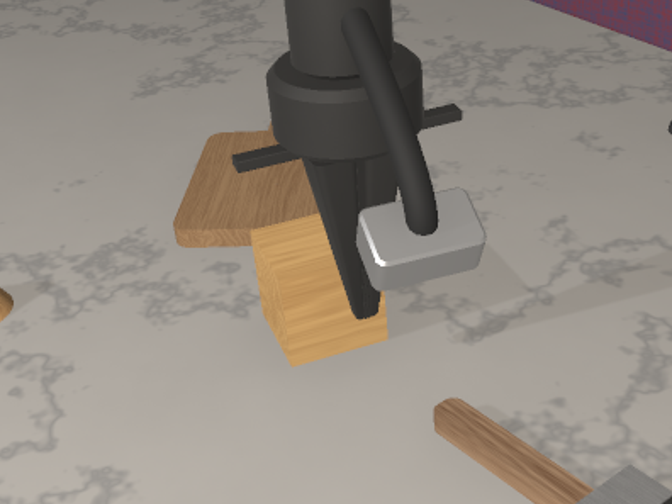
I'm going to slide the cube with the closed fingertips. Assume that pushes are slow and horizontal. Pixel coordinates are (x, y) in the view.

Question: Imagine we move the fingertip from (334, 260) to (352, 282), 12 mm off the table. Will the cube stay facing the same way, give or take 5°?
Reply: No.

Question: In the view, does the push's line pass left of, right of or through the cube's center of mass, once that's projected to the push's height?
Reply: Right of it

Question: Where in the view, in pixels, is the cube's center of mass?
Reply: (319, 285)

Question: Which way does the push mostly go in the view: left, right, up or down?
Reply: down
